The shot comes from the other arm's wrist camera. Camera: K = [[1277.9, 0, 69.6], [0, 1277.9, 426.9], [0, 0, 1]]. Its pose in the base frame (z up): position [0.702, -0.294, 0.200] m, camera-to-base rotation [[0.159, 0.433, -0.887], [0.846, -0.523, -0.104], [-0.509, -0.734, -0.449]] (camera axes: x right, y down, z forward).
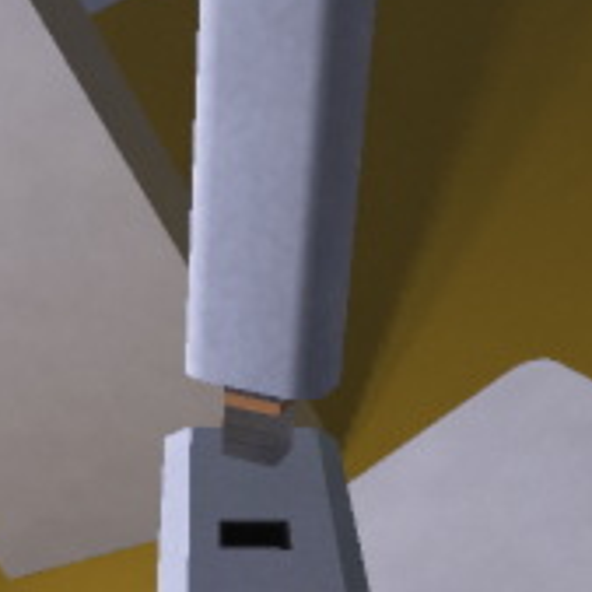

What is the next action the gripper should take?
Turn the held component 25° counterclockwise, as seen from its rear end. Move the held component 3 mm to the near side. Then guide it straight in.
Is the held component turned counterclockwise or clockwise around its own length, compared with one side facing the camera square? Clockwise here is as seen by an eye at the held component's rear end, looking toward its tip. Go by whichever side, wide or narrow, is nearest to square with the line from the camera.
Clockwise
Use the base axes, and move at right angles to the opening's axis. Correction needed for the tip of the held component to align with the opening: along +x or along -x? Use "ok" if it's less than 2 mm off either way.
+x
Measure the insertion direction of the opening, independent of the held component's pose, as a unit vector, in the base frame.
[0.00, -0.49, -0.87]
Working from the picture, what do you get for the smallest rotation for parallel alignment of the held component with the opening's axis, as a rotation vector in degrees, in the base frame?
[2, 1, -1]
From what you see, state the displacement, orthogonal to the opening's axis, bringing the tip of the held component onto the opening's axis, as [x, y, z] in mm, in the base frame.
[3.0, -0.7, 0.4]
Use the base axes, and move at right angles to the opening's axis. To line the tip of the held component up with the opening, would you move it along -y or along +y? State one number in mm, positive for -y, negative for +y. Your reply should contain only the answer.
1
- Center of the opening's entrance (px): [254, 534]
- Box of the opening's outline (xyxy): [221, 520, 289, 547]
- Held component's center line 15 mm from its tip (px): [272, 216]
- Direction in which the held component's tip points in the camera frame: [0.00, 0.91, 0.42]
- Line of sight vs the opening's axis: 59°
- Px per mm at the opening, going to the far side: 8.5
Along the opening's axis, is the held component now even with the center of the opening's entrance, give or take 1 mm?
No
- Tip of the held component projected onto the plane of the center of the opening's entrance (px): [254, 508]
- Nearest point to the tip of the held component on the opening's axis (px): [257, 477]
